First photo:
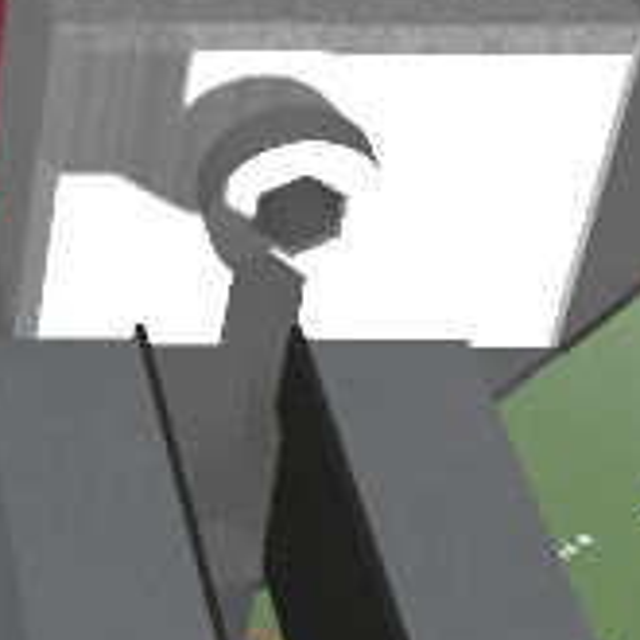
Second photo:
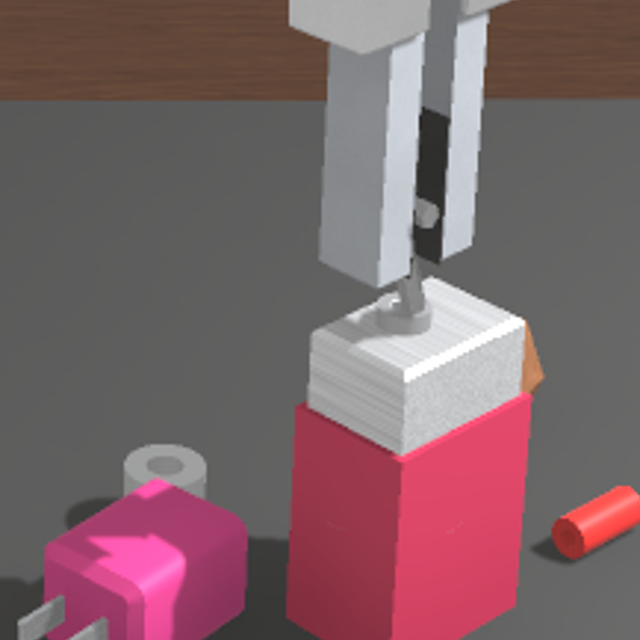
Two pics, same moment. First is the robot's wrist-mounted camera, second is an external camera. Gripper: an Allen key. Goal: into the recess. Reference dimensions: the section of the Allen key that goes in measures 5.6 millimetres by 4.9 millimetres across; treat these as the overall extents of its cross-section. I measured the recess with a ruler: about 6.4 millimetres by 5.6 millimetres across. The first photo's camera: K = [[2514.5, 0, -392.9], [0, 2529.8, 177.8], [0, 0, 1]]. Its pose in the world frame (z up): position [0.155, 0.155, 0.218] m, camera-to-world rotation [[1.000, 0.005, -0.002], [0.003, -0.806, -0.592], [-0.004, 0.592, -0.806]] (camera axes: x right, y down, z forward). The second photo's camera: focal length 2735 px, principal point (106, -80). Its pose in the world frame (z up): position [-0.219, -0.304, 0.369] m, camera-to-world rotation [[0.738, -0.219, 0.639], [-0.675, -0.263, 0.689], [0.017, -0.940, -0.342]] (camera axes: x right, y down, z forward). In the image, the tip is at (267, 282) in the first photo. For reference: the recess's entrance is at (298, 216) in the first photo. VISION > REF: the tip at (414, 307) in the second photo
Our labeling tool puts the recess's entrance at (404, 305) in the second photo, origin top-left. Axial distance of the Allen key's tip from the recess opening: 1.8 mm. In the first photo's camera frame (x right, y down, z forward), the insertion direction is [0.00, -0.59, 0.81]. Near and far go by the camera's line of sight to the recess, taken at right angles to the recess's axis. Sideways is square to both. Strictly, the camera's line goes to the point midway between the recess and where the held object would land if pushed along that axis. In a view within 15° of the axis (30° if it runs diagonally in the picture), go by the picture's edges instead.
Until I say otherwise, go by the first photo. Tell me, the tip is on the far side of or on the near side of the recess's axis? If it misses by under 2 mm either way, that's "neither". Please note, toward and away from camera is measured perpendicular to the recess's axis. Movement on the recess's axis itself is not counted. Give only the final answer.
Far side

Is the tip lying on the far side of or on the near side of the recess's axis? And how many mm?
3.3 mm to the far side
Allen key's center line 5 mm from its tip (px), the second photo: (410, 290)
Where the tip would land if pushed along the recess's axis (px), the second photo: (413, 314)
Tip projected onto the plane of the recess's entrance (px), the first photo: (262, 266)
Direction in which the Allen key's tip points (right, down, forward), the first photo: [0.31, -0.56, 0.77]
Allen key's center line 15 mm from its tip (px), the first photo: (242, 421)
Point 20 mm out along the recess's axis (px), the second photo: (409, 224)
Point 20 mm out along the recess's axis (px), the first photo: (368, 411)
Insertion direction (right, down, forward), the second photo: [-0.02, 0.94, 0.34]

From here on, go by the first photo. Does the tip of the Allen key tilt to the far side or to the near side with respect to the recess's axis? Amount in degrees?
7° to the far side

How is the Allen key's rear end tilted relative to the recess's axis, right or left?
Left

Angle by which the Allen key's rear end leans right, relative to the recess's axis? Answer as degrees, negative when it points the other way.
-16
